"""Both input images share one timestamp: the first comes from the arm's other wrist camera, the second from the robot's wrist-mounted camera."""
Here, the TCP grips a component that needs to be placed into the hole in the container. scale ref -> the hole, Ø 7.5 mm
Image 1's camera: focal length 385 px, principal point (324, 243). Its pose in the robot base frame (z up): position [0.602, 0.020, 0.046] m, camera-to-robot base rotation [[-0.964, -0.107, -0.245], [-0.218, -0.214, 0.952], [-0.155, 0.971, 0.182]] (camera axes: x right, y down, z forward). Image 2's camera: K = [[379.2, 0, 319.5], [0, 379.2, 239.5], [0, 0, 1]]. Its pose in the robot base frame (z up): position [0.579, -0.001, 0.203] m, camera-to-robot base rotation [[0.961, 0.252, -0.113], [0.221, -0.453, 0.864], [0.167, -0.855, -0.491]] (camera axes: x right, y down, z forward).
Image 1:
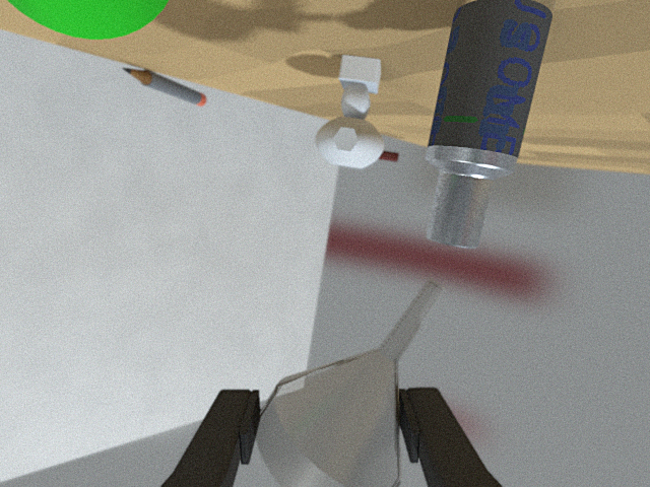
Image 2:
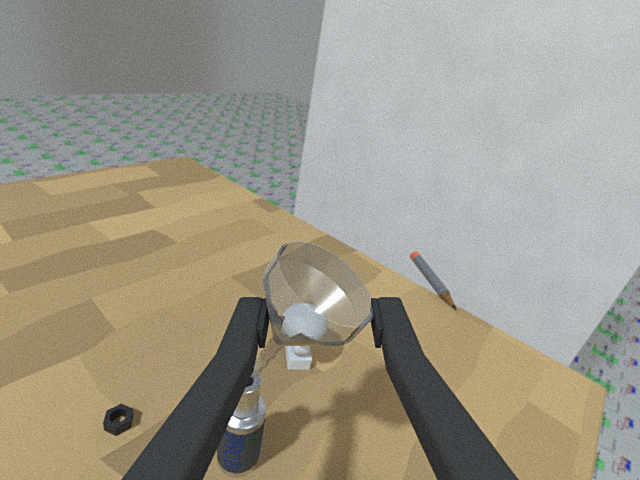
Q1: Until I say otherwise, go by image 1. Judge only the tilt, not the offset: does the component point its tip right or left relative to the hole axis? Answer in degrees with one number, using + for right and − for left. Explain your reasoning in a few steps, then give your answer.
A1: Tip at (437, 283)
50 mm back along its center line: (335, 430)
If it were straight, that would be at (401, 450)
The difference has a component of 66.1 px left
At about 3.65 px/mm, that's 66.1 / 3.65 = 18.1 mm
Its tail end leans asin(18.1 / 50) = 21° that way, so its tip points right
So: 21
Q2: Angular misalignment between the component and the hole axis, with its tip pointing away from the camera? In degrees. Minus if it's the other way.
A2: 9
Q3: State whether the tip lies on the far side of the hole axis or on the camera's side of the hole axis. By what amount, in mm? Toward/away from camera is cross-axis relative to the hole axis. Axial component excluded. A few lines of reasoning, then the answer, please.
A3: Image 1: tip at (437, 283), hole at (451, 242)
Image 2: tip at (252, 372), hole at (246, 379)
Let g be the gap along the axis, d the offset away from image 1's camera, and s the offset to the right in image 1
s ≈ -1.1 mm
In image 1 it looks 11.1 mm out along the axis: 0.99 g - 0.12 d = 11.1
In image 2 it looks 3.1 mm out along the axis: 0.63 g + 0.75 d - 0.2 s = 3.1
Solving: g = 10.6 mm, d = -5.1 mm
So: 5.1 mm to the camera's side
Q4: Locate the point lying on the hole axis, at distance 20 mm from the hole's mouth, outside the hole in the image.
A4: (435, 312)
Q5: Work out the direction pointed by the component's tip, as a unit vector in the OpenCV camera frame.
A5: [0.53, -0.84, -0.14]
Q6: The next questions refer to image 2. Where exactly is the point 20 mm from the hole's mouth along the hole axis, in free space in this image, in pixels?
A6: (249, 348)
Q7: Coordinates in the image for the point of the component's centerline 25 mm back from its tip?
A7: (281, 337)
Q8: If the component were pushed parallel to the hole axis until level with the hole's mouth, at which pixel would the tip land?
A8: (250, 388)
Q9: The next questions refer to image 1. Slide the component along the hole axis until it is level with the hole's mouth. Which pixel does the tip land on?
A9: (446, 244)
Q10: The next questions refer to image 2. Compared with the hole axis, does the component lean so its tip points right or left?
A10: Left
